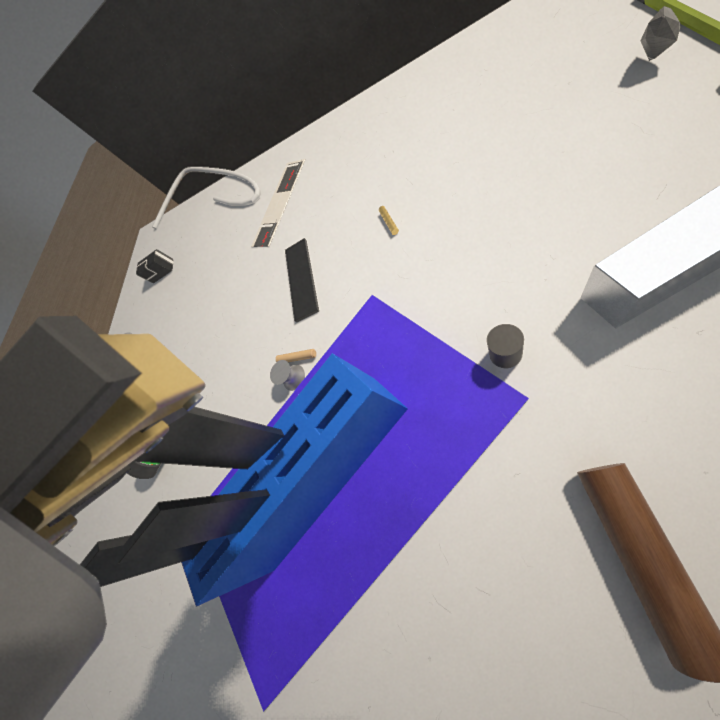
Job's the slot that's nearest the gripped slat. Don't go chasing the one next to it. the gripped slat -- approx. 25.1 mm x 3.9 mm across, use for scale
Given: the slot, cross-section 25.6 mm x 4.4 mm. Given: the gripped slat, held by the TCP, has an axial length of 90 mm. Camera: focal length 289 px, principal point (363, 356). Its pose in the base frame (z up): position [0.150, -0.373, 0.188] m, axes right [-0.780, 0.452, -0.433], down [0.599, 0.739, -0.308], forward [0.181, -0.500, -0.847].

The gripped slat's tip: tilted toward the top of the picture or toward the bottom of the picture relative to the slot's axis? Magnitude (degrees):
4.4 deg down
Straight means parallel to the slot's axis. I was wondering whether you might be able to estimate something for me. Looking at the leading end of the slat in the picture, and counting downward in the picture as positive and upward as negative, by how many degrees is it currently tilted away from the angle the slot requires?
+4.4°
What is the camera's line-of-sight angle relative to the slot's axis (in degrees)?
41.1
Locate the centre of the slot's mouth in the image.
(280, 444)
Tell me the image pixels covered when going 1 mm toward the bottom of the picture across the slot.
2.0
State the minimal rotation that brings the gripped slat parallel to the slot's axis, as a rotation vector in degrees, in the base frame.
[-3, 3, 0]
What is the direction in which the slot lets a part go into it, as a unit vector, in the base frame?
[0.00, 0.00, -1.00]
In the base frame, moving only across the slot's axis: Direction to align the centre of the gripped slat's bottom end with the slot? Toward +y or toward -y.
-y
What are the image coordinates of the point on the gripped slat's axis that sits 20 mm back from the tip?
(232, 444)
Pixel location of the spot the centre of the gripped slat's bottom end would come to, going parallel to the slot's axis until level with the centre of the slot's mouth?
(282, 450)
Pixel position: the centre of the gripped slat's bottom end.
(264, 449)
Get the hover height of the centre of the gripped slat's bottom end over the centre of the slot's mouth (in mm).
13.1
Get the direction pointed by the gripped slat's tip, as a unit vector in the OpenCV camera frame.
[0.41, 0.38, 0.83]
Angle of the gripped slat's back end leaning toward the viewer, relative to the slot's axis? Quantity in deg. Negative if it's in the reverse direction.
1.2
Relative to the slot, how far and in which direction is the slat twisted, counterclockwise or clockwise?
It's twisted 7.3° clockwise.
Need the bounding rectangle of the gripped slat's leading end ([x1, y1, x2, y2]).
[245, 429, 284, 469]
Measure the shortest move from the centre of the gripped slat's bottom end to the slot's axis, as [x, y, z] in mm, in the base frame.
[0.0, -3.4, 0.0]
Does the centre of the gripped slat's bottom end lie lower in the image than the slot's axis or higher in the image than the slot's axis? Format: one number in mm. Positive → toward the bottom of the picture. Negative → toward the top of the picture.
2.8
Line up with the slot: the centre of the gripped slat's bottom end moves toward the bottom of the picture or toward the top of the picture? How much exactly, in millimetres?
2.8 mm up
